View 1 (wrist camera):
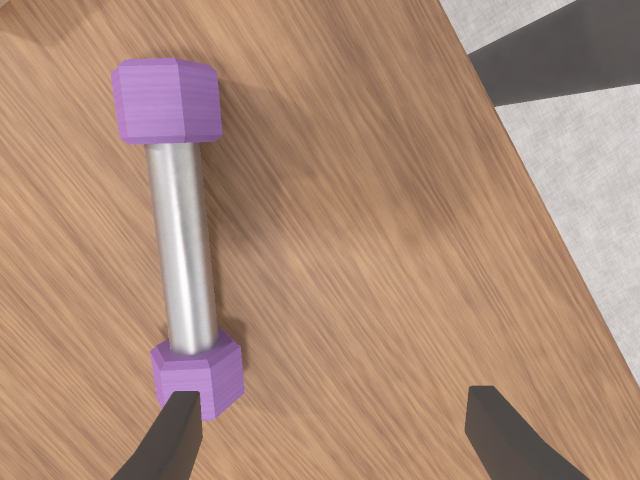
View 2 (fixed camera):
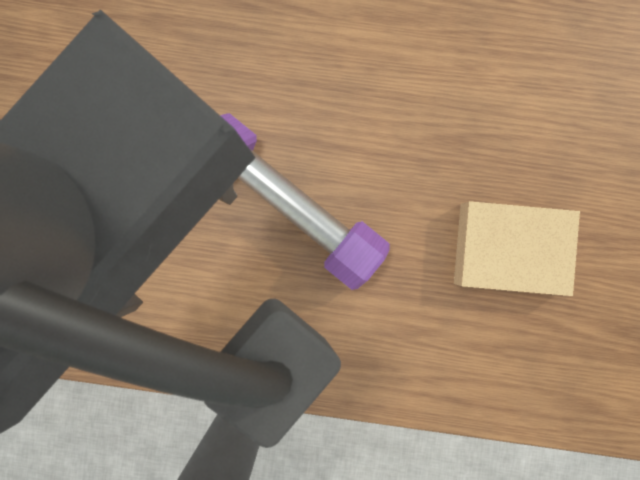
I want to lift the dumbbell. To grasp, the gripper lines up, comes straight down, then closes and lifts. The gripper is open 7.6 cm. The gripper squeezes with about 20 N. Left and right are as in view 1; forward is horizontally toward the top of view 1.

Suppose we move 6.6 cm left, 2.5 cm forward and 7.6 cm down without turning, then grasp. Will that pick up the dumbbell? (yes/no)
no

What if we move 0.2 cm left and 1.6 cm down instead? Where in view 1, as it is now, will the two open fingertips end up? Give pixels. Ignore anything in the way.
(207, 383) and (441, 379)

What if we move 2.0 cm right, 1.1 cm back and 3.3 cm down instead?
(278, 383) and (481, 379)

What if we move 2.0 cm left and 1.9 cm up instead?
(95, 470) and (414, 462)

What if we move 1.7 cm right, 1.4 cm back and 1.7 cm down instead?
(268, 419) and (493, 414)
